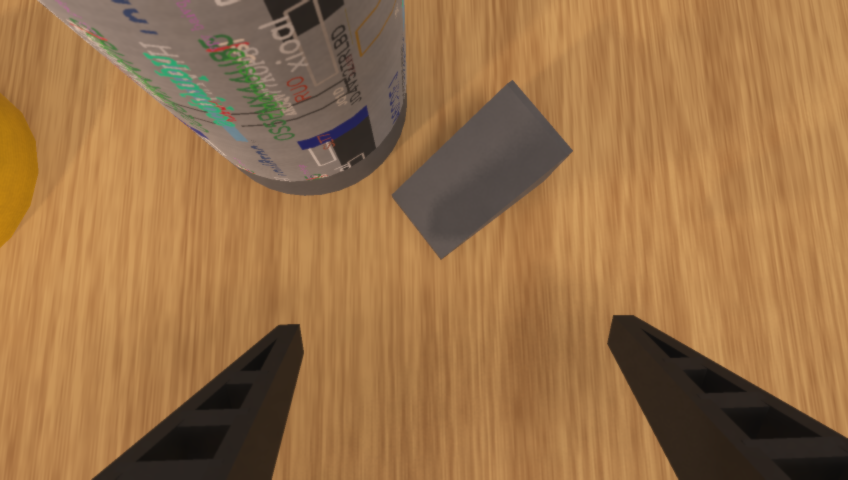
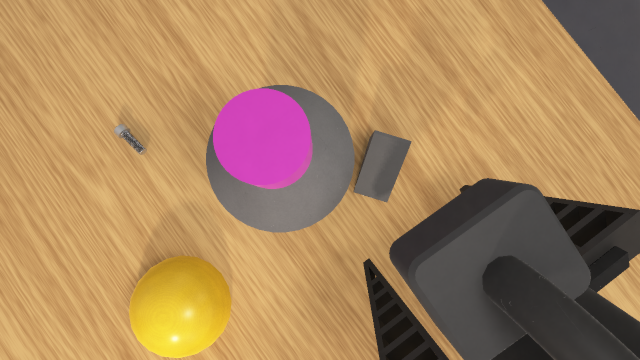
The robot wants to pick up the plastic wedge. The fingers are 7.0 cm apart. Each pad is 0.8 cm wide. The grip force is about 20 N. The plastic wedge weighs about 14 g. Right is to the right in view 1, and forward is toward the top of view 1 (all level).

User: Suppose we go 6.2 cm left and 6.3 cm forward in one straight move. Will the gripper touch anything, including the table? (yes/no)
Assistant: yes
